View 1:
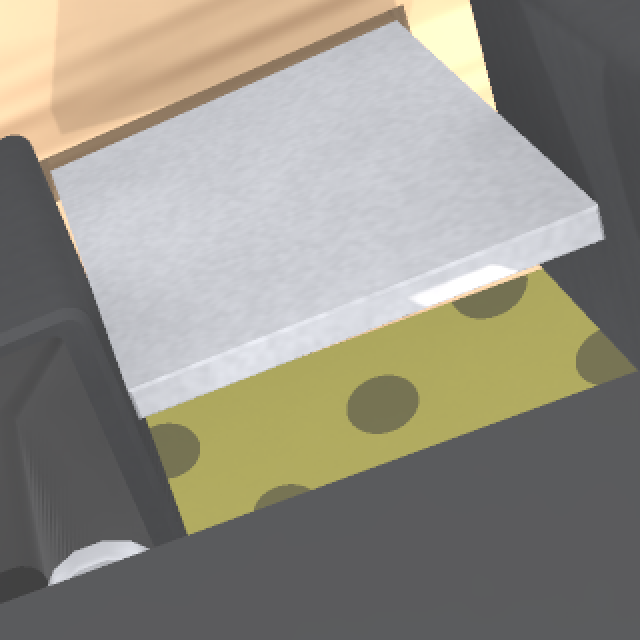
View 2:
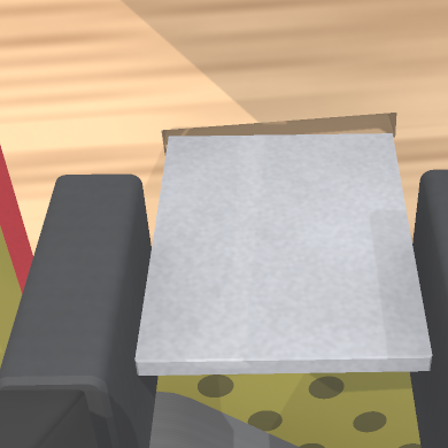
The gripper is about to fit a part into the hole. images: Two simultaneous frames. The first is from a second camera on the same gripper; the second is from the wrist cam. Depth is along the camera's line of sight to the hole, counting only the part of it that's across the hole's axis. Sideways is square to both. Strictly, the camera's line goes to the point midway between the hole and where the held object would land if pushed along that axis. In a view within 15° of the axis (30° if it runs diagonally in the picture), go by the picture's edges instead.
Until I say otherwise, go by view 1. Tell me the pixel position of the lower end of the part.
(222,109)
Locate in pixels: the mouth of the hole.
(220,108)
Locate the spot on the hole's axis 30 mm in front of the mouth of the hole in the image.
(290,276)
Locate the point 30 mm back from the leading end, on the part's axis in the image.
(325,266)
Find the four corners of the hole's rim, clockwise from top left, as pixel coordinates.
(36,162), (402,4), (416,50), (54,202)
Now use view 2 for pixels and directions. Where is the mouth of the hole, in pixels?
(280,134)
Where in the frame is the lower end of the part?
(280,141)
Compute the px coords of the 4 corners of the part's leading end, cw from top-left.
(168,135), (392,132), (391,147), (170,150)
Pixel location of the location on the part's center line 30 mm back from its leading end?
(283,310)
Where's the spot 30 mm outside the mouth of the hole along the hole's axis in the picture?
(303,298)
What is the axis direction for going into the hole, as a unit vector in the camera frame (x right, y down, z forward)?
[-0.09, -0.63, 0.77]
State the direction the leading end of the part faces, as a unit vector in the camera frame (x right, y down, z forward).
[-0.02, -0.64, 0.77]
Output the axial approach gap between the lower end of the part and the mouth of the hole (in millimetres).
1.2 mm
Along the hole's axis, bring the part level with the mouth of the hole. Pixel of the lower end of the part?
(280,136)
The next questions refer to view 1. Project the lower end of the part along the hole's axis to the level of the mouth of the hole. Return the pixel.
(220,104)
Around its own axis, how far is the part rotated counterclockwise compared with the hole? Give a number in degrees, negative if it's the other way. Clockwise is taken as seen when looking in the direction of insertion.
-1
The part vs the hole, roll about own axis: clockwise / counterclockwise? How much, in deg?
clockwise, 1 degree
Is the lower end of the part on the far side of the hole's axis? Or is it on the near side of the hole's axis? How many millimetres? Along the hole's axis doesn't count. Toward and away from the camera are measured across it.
near side, 0.3 mm
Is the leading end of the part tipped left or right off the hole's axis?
left
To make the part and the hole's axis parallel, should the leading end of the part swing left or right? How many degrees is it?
right, 4 degrees
